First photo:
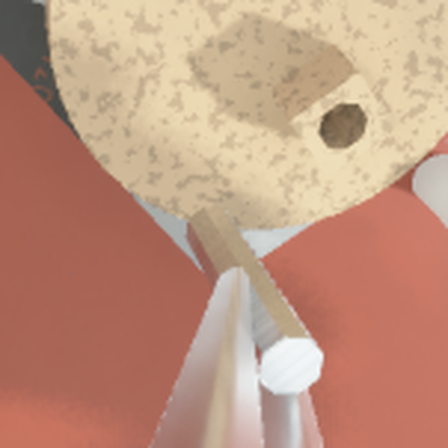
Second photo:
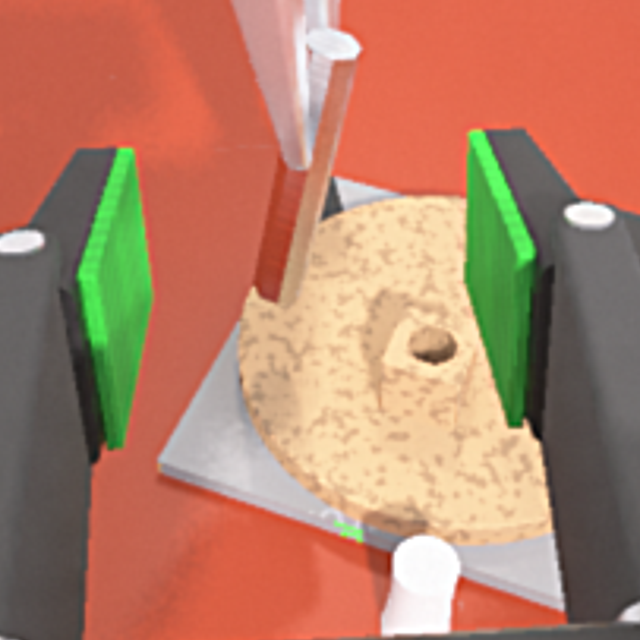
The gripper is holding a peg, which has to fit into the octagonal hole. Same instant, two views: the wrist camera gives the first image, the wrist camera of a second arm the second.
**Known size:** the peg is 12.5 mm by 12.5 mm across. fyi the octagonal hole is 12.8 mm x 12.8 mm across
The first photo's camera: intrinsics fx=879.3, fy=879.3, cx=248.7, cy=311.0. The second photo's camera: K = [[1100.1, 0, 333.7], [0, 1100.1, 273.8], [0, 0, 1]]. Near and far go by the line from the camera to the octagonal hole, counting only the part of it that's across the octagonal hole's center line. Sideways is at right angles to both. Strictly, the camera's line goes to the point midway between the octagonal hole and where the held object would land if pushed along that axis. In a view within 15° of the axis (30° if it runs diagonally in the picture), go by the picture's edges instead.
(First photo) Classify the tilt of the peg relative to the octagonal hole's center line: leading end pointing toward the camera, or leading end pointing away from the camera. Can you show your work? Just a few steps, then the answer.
Leading end at [209, 229]
50 mm back along its center line: [258, 312]
If it were straight, that would be at [256, 351]
The difference has a component of 30.0 px toward the camera
At about 3.42 px/mm, that's 30.0 / 3.42 = 8.8 mm
Its back end leans asin(8.8 / 50) = 10° that way, so its leading end points away from the camera
Answer: Away

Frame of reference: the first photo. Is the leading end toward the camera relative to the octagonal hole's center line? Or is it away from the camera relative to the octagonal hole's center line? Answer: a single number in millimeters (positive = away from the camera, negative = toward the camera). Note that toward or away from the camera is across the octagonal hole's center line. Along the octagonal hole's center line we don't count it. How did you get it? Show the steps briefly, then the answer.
The first photo: leading end at [209, 229], octagonal hole at [343, 126]
The second photo: leading end at [277, 289], octagonal hole at [432, 345]
Let g be the gap along the axis, d the offset away from the first photo's camera, and s the offset to the right in the first photo
s ≈ -43.2 mm
In the first photo it looks 0.7 mm out along the axis: 0.55 g + 0.82 d + 0.14 s = 0.7
In the second photo it looks 8.6 mm out along the axis: 0.65 g - 0.72 d - 0.24 s = 8.6
Solving: g = 3.7 mm, d = 5.8 mm
Answer: 5.8

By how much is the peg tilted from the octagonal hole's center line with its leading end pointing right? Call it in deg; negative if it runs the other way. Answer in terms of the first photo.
-6
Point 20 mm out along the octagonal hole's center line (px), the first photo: [369, 163]
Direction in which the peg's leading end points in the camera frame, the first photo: [-0.25, -0.44, 0.86]
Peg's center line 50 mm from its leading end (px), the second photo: [312, 132]
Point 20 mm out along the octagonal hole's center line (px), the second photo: [440, 292]
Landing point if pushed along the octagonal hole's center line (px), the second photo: [277, 298]
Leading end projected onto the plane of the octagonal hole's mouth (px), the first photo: [206, 221]

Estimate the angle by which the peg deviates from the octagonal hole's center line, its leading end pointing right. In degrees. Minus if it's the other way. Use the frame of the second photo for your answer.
-9

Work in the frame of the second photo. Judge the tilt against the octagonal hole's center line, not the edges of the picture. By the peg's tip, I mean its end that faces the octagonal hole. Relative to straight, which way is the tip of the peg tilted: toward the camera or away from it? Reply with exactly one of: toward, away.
toward

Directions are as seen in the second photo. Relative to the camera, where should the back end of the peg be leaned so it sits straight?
Toward the camera

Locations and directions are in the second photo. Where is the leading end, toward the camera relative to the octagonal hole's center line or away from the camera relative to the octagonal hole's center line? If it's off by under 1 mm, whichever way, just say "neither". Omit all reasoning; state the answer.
Away

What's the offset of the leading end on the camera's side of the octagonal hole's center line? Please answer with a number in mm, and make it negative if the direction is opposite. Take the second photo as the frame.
-12.9
